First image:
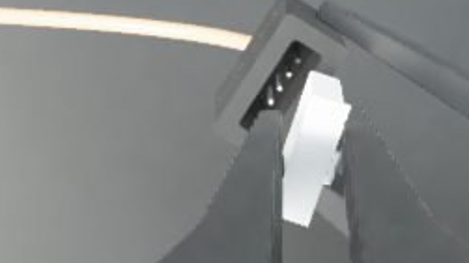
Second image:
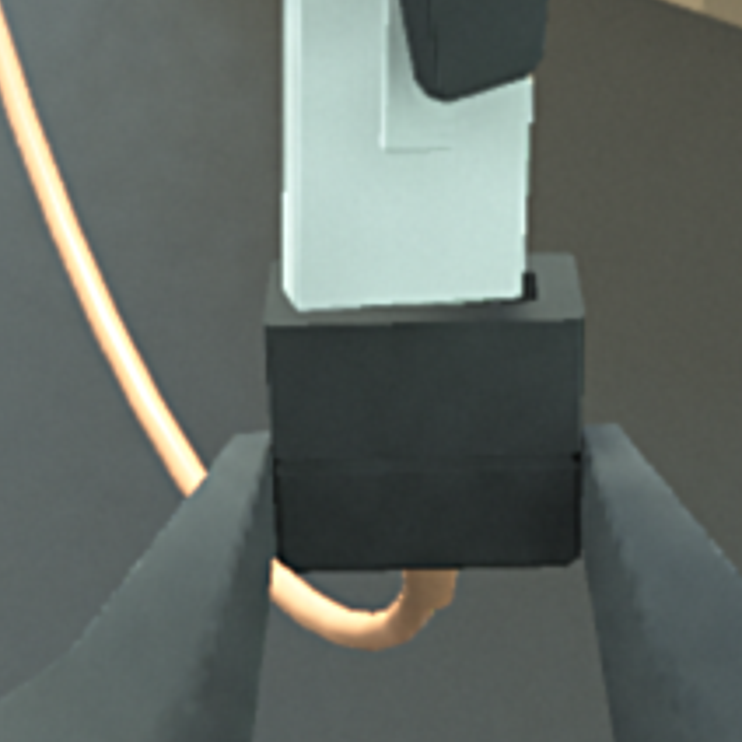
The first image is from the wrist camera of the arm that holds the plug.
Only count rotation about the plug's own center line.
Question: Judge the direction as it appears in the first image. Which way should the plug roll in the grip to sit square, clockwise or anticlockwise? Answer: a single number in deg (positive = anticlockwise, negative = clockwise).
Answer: +21
